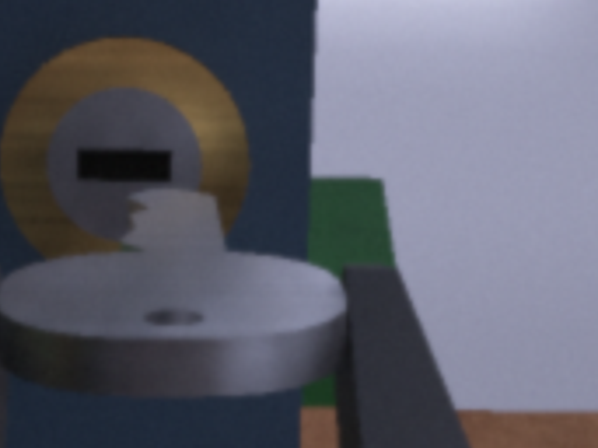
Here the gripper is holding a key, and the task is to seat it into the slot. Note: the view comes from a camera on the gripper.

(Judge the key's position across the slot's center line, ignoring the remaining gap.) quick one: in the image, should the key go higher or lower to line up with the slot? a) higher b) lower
a

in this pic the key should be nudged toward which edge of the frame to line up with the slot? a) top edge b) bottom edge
a

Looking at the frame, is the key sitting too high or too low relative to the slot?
Too low

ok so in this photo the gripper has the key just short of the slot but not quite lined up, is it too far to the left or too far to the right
too far to the right
